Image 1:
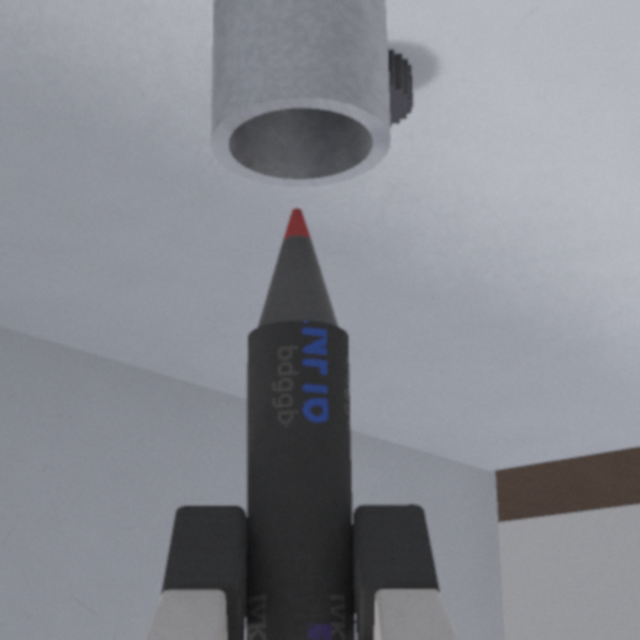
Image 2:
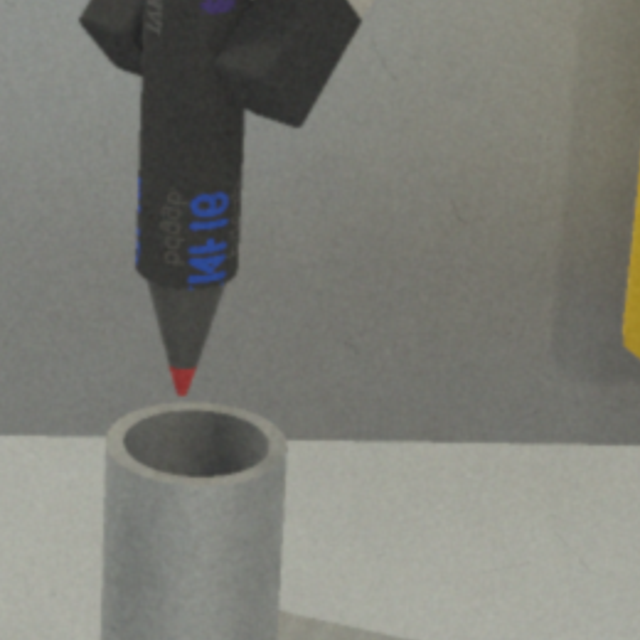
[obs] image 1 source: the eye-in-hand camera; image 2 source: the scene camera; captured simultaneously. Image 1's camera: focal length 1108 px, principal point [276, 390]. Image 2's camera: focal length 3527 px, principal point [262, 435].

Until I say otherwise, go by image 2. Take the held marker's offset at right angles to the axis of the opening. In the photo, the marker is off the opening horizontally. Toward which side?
The left side

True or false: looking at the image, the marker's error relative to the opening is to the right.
False

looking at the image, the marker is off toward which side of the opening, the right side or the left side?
the left side

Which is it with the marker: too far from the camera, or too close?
Too close to the camera, 2 mm.

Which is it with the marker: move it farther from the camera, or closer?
Move it farther from the camera, 2 mm.
